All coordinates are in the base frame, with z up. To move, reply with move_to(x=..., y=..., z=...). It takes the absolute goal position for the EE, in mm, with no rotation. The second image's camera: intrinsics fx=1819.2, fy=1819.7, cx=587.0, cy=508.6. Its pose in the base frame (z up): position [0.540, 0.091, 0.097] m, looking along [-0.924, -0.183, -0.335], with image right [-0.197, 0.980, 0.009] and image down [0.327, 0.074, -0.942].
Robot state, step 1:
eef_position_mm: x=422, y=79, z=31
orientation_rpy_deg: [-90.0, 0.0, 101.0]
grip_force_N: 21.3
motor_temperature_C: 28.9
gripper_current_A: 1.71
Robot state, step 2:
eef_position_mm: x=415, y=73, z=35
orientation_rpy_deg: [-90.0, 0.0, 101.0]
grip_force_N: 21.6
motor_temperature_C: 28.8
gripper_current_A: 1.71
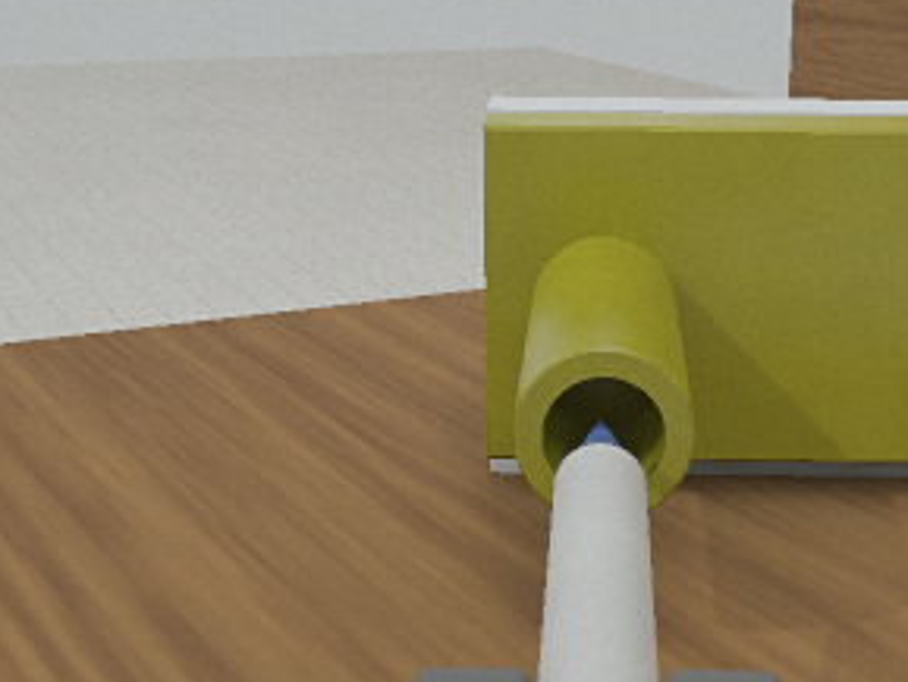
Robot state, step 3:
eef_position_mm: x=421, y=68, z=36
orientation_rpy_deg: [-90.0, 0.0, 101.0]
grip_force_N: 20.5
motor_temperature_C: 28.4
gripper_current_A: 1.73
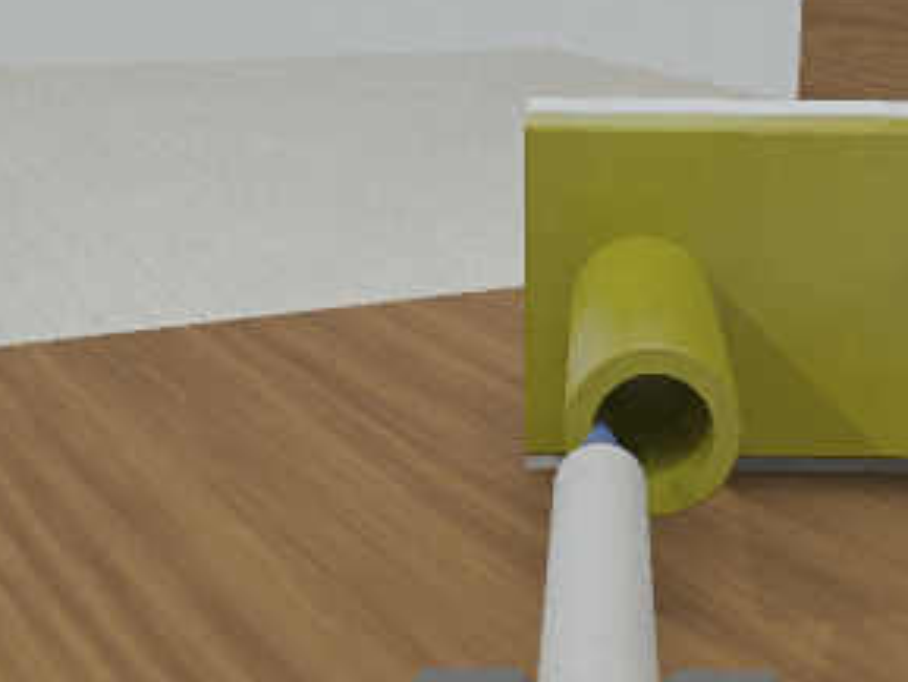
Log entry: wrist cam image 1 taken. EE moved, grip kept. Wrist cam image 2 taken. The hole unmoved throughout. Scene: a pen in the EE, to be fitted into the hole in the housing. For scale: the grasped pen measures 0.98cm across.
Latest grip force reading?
20.5 N
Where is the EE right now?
x=421, y=68, z=36
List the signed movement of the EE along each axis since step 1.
x=-1, y=-11, z=5
